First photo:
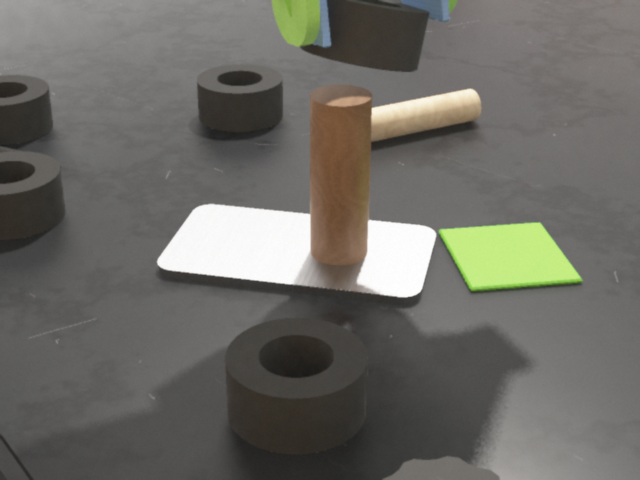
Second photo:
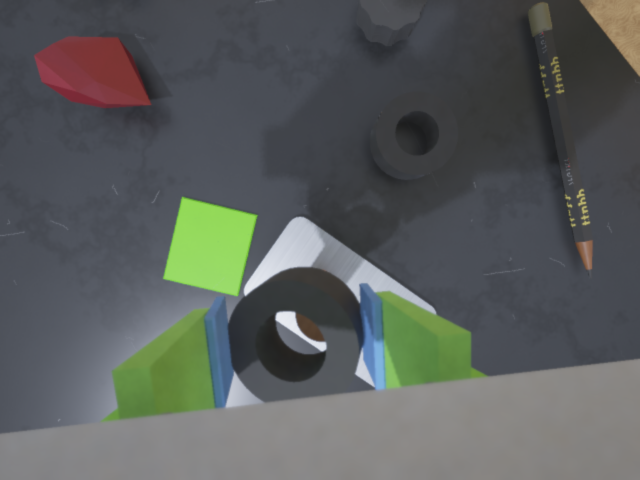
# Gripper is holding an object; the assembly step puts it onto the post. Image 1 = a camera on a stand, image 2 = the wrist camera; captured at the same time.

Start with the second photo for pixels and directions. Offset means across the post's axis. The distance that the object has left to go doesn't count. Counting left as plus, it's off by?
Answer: 5.3 mm

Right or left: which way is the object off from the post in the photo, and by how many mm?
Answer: Left, 5.3 mm

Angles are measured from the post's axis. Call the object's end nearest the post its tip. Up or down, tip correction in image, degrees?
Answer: Down 6.2°

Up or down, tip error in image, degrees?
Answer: Up 6.2°

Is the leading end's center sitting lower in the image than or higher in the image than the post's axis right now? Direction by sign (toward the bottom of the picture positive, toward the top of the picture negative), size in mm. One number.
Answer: 0.3

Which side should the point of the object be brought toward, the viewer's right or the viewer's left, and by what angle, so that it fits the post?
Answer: The viewer's left, 13.9°
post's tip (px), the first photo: (341, 95)
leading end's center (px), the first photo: (358, 58)
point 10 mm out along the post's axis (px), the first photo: (341, 62)
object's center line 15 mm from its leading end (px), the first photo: (368, 5)
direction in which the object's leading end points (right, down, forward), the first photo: [-0.18, 0.94, 0.28]
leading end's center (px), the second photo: (306, 324)
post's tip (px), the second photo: (323, 314)
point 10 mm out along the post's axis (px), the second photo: (324, 322)
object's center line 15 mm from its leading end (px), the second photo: (291, 345)
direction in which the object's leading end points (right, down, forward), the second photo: [0.21, -0.14, 0.97]
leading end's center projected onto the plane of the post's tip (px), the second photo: (306, 315)
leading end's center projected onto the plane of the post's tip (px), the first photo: (357, 92)

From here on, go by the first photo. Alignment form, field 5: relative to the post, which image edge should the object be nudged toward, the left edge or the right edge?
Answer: Left edge
